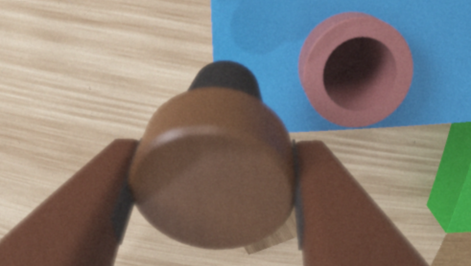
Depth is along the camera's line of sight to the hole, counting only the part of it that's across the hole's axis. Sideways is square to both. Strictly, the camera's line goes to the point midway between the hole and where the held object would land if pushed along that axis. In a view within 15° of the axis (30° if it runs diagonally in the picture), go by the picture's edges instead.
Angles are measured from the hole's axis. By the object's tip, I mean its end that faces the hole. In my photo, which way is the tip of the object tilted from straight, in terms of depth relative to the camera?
Toward the camera

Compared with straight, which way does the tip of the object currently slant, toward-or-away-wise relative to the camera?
Toward the camera

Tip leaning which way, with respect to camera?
Toward the camera.

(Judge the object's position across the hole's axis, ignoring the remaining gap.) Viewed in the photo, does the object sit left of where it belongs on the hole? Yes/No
Yes

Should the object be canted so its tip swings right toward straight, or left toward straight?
Left

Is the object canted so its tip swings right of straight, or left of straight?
Right

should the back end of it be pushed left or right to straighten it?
right
